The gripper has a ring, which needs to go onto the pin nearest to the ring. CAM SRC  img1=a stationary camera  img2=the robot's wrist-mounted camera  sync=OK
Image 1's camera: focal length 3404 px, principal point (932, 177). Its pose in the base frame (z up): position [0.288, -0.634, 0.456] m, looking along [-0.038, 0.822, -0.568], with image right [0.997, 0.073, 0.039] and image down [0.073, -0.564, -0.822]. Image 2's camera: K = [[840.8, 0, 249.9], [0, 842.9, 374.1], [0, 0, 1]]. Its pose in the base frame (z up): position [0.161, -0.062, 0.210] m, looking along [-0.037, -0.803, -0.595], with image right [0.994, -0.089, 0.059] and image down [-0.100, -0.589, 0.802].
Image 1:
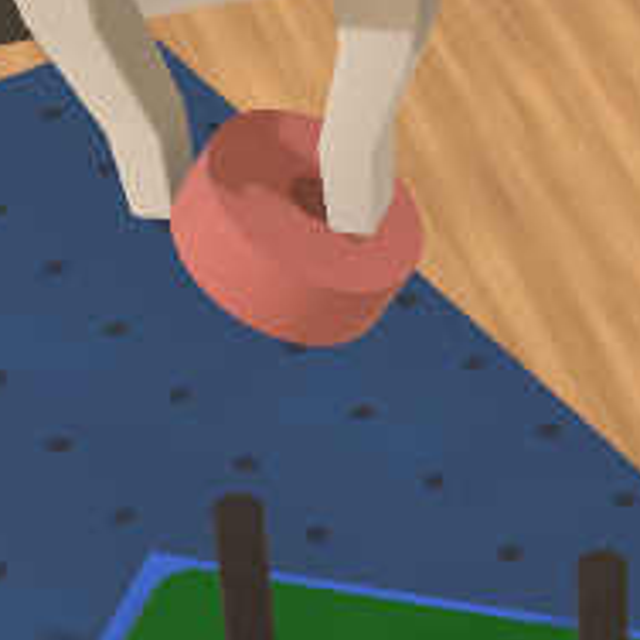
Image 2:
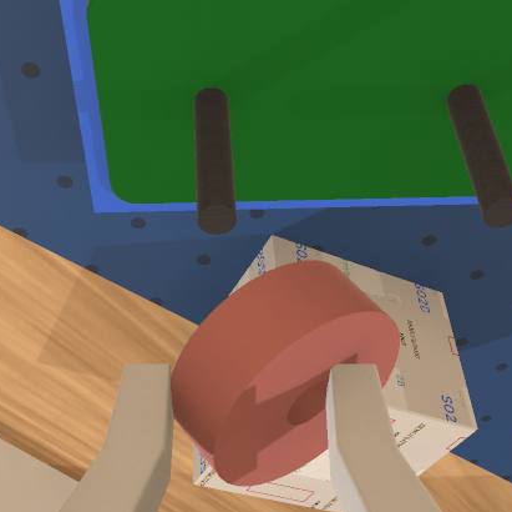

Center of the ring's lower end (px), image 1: (278, 253)

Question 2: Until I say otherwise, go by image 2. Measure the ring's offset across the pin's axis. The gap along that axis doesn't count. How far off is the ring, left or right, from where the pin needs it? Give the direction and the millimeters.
7.2 mm right

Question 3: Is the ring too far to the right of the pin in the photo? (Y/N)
Y
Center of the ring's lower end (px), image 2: (262, 350)
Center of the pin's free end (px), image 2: (217, 220)
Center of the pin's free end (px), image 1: (237, 509)
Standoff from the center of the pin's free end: 4.68 cm
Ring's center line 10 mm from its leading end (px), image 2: (295, 387)
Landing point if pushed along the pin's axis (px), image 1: (297, 470)

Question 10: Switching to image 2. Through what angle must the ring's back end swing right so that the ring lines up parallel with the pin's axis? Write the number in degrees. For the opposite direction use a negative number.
-31.4

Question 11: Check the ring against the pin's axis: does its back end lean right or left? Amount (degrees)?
Right, 31.4°
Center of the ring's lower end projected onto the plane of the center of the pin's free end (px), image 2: (247, 176)
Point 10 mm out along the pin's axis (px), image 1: (233, 464)
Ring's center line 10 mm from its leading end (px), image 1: (305, 215)

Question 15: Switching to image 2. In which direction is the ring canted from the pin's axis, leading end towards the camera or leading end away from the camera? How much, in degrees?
0.0°
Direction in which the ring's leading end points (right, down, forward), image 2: [-0.57, -0.65, 0.50]

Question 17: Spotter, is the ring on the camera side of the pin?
Yes
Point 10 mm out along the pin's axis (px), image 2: (218, 252)
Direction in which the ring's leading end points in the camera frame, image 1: [-0.55, 0.65, 0.53]

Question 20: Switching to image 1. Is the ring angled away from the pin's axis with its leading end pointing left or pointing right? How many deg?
Left, 29.4°
